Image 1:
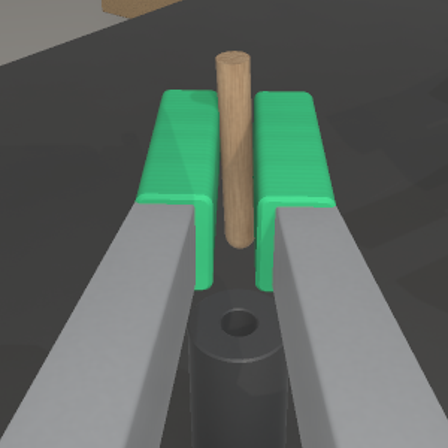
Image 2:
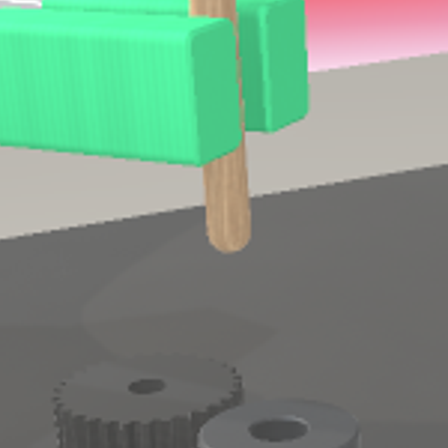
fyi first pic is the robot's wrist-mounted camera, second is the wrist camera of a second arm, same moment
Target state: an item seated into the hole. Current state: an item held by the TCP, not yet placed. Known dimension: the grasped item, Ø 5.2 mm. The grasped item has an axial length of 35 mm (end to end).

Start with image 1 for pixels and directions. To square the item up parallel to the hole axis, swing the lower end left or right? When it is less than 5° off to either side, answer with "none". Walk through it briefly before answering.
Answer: Lower end at [240, 245]
30 mm back along its center line: [234, 90]
If it were straight, that would be at [241, 87]
The difference has a component of 7.0 px left
At about 6.45 px/mm, that's 7.0 / 6.45 = 1.1 mm
Its top leans asin(1.1 / 30) = 2° that way, so its lower end points right
Answer: none

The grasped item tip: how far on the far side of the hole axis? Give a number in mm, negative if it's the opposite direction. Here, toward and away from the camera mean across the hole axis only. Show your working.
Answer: Image 1: lower end at [240, 245], hole at [238, 322]
Image 2: lower end at [230, 251], hole at [279, 428]
Let g be the gap along the axis, d the offset away from image 1's camera, and s the offset to the right in image 1
s ≈ 0.3 mm
In image 1 it looks 12.8 mm out along the axis: 0.74 g + 0.68 d = 12.8
In image 2 it looks 21.4 mm out along the axis: 0.92 g - 0.21 d - 0.33 s = 21.4
Solving: g = 22.2 mm, d = -5.3 mm
Answer: -5.3

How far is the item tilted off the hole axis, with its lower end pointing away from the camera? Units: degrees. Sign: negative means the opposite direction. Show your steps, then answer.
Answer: If it were straight, the item would be seen about 53° from end-on
It's seen about 52° from end-on
Its top leans 53 - 52 = 1° towards the camera, so its lower end points away from the camera
Answer: +1
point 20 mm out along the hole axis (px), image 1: [239, 237]
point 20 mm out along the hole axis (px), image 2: [269, 273]
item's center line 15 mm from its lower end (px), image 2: [221, 123]
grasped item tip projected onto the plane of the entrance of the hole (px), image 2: [242, 422]
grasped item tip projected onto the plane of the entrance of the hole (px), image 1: [240, 341]
